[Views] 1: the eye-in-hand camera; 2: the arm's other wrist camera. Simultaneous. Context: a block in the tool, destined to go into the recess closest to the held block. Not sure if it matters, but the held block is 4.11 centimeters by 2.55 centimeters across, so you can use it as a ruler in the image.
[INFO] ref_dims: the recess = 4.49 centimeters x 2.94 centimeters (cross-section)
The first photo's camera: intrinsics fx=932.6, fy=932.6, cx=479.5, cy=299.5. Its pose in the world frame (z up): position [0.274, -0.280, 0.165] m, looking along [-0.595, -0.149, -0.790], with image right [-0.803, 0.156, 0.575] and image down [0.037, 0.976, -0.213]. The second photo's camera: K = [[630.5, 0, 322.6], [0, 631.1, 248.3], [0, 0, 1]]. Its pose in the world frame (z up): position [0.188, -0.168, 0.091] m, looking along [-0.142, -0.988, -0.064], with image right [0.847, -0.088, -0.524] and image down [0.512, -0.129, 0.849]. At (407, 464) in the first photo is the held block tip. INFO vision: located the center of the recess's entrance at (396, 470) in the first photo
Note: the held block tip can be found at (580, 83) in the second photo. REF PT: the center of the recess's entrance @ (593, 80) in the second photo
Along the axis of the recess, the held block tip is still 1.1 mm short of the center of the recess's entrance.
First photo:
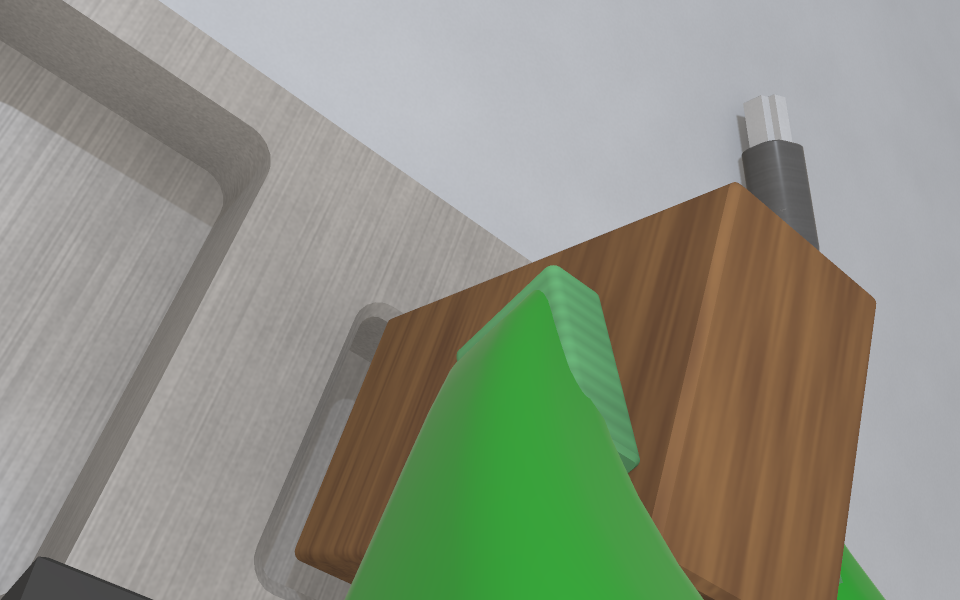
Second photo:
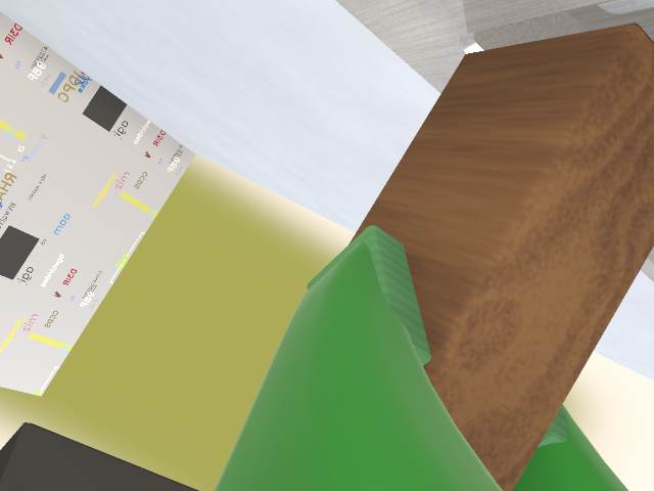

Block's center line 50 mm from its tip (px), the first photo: (625, 431)
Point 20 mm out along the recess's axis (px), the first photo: (466, 461)
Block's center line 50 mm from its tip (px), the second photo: (435, 326)
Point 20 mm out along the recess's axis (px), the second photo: (535, 176)
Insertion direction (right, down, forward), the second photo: [0.52, -0.85, 0.06]
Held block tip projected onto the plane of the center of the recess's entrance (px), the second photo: (584, 77)
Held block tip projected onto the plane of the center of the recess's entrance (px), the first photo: (403, 464)

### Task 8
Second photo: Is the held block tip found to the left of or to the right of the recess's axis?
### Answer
Left

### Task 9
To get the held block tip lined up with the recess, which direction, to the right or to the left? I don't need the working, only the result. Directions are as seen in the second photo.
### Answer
Right

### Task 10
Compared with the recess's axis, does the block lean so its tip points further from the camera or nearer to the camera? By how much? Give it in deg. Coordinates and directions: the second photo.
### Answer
Nearer, 0.2°

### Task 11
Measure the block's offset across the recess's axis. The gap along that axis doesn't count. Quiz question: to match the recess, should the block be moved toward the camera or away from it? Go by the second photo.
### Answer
Toward it

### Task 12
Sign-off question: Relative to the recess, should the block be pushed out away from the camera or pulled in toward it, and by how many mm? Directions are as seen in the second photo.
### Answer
In toward the camera, 0.7 mm

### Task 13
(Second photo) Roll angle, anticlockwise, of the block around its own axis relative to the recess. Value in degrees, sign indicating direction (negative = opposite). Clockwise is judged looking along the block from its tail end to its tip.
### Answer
0.0

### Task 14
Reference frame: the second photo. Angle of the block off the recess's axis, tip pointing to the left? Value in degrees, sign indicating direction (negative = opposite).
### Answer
0.0

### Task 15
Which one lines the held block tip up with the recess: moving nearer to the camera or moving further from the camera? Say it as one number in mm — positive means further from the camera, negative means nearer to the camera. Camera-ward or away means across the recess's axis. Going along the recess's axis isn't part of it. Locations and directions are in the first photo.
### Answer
-1.5

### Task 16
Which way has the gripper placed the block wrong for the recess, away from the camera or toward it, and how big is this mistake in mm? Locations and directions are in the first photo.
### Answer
Away from the camera, 1.5 mm.

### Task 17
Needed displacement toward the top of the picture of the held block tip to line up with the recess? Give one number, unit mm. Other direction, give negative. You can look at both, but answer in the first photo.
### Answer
-0.8
